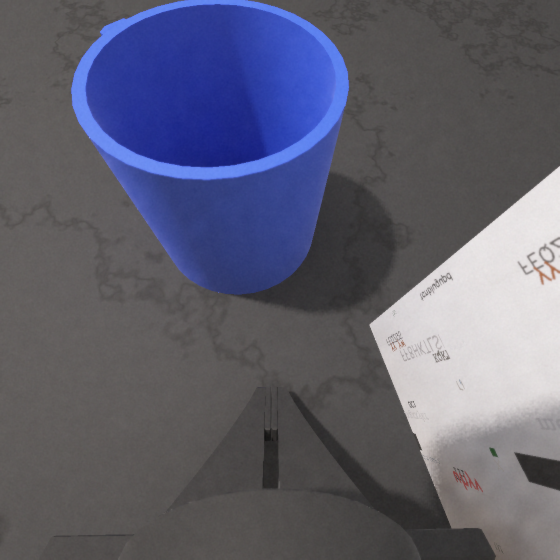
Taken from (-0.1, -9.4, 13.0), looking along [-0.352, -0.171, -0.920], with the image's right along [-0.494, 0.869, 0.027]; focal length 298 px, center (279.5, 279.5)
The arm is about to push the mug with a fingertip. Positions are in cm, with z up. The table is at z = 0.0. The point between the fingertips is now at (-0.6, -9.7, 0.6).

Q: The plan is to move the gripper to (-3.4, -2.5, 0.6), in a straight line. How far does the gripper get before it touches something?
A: About 1.2 cm

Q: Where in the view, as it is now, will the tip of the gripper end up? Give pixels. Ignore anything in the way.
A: (470, 421)

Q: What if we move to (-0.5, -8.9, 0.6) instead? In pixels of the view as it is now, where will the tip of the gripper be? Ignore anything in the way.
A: (288, 402)

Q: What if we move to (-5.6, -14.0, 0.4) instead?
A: (247, 246)

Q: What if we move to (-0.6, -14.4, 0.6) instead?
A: (174, 332)
